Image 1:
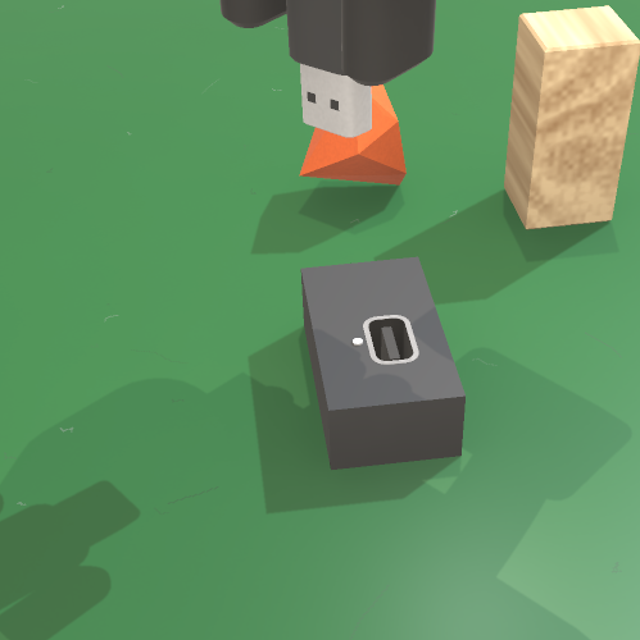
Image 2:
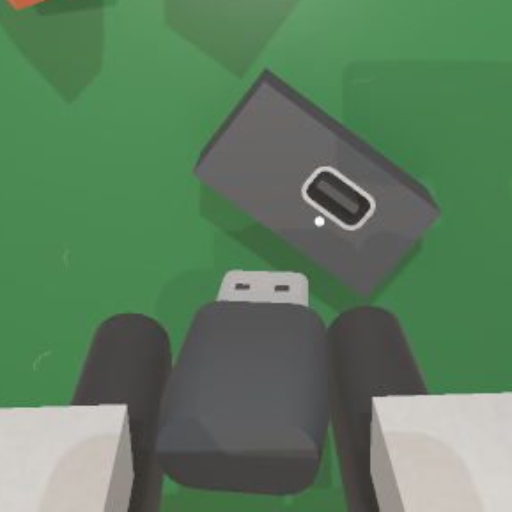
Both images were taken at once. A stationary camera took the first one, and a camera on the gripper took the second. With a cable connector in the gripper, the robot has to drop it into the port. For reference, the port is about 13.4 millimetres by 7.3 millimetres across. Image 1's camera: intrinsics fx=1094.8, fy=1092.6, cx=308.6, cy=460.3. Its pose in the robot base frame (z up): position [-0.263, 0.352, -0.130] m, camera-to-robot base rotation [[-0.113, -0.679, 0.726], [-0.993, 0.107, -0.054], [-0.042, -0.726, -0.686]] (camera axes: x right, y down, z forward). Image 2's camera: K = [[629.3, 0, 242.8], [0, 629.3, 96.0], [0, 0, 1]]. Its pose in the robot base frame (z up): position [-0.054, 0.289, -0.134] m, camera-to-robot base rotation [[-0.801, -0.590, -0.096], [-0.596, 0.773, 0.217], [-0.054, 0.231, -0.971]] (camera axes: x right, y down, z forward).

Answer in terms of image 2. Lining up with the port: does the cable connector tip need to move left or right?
right
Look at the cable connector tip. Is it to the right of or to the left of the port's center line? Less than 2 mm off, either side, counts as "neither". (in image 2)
left
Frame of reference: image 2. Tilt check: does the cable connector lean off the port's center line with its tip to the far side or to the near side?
far side
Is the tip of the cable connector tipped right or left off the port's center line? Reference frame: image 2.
right
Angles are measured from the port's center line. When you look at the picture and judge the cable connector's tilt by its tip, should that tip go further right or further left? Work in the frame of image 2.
The tip should go further left.
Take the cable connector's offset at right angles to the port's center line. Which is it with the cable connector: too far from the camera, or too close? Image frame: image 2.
Too close to the camera, 2.7 mm.
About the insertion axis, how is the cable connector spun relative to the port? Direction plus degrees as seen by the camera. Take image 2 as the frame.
CCW 38°
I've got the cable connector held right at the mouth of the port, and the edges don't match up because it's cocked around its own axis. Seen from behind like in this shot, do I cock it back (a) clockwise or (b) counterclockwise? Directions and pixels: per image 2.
a
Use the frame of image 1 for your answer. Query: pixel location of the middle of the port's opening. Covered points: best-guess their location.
(390, 339)
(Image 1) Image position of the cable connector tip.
(337, 125)
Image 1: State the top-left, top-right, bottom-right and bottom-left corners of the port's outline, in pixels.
(366, 320), (403, 317), (415, 358), (377, 362)
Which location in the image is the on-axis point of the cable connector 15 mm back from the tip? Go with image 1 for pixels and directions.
(334, 38)
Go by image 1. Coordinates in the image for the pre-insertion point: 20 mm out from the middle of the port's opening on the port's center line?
(391, 250)
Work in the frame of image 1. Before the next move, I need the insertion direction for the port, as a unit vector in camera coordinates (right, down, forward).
[0.04, 0.73, 0.69]
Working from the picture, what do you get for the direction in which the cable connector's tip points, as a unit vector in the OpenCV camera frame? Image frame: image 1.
[0.05, 0.78, 0.62]
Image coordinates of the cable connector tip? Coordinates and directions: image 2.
(265, 290)
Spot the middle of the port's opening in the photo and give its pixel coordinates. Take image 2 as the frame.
(338, 198)
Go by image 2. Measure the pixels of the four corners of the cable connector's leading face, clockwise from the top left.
(223, 269), (308, 272), (308, 312), (224, 309)
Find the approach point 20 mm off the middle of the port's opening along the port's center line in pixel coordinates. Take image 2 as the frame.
(348, 241)
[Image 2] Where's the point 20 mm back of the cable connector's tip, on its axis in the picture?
(251, 371)
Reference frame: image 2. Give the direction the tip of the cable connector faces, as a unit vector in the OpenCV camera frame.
[0.12, -0.18, 0.98]
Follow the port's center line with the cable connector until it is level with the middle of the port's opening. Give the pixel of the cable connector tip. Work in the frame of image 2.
(269, 192)
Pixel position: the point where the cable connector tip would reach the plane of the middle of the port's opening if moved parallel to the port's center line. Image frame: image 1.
(341, 306)
